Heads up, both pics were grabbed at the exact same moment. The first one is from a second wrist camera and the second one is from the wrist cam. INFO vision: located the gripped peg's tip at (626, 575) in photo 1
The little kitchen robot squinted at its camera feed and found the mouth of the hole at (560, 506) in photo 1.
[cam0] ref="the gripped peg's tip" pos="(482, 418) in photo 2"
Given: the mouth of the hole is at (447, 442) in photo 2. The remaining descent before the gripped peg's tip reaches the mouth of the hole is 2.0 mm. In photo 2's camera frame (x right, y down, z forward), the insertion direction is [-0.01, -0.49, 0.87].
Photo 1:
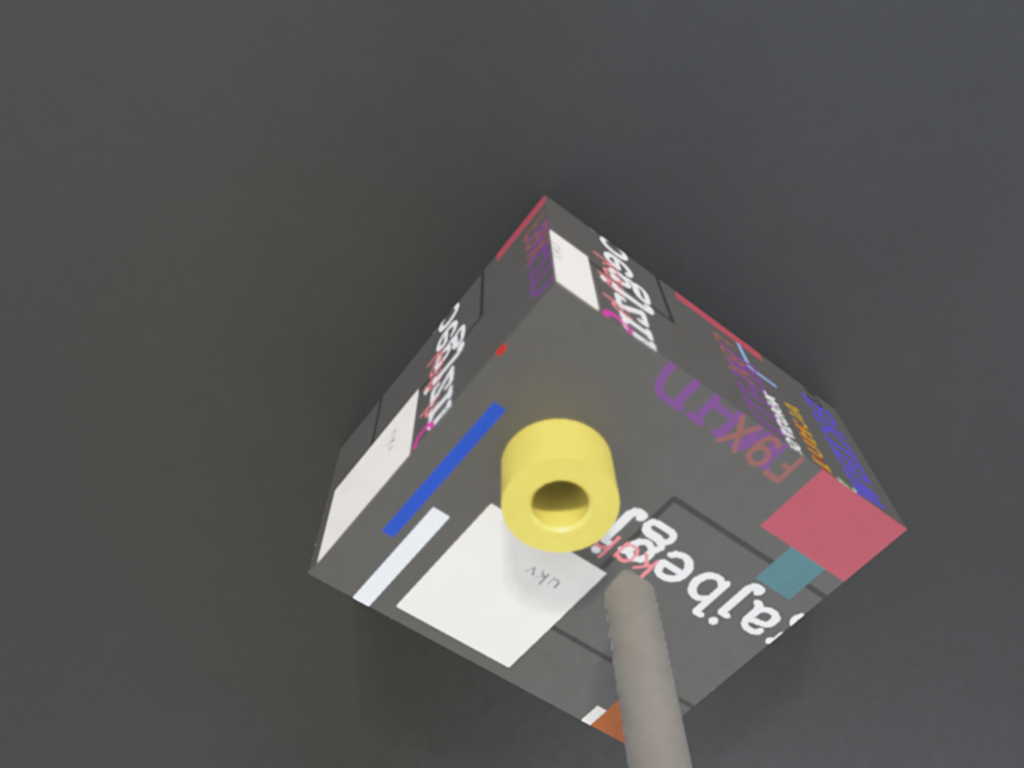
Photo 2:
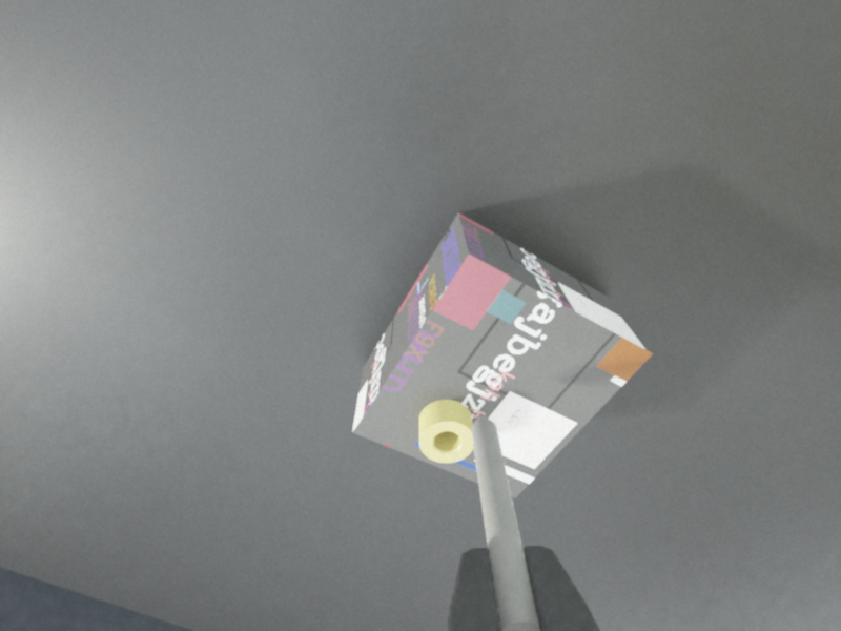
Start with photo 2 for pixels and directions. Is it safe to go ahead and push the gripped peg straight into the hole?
Not yet. Move the gripped peg 11 mm left and 10 mm to the far side. Then slide it straight in.
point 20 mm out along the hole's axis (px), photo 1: (570, 607)
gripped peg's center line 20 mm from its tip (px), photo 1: (645, 683)
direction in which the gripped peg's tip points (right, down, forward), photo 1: [-0.01, -0.49, 0.87]
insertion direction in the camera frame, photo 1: [-0.01, -0.49, 0.87]
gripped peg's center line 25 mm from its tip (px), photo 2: (494, 489)
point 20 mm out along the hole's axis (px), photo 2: (451, 497)
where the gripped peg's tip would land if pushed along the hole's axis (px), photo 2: (481, 413)
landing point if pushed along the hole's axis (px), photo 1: (624, 566)
